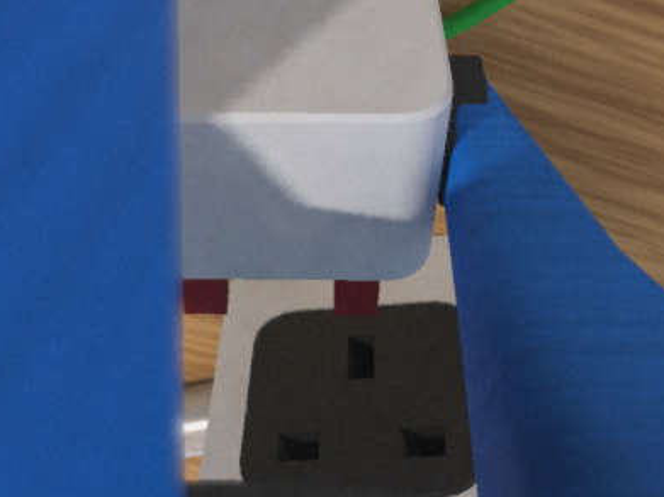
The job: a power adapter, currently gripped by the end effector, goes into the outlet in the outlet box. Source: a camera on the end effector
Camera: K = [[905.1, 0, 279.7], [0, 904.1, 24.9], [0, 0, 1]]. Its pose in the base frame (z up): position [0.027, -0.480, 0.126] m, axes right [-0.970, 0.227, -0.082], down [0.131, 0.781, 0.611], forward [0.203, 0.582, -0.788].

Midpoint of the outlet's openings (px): (360, 393)
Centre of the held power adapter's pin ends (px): (282, 251)
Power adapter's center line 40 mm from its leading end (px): (276, 64)
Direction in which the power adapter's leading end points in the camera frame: [0.02, 0.76, 0.65]
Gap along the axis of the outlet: 41.8 mm
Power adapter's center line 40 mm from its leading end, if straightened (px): (213, 57)
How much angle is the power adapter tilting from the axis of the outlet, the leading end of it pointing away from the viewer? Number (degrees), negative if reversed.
7
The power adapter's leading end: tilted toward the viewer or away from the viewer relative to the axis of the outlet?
Away
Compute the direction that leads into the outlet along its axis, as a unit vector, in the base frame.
[0.00, 1.00, 0.00]
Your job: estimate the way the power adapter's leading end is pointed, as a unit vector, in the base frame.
[0.21, 0.98, -0.05]
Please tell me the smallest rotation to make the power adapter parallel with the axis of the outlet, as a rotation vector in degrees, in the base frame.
[3, 0, 12]
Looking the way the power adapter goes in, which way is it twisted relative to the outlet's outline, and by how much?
Counterclockwise, 3°
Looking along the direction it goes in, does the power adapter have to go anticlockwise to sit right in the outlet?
No
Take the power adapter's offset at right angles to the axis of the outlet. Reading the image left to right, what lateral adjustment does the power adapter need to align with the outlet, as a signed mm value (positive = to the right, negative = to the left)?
+4.9 mm
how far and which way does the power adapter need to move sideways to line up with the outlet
4.9 mm right
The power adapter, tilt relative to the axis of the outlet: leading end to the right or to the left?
Left
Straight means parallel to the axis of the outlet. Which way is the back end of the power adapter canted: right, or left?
It's canted right.
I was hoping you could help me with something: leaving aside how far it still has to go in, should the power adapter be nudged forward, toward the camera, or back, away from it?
forward
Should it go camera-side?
Yes.
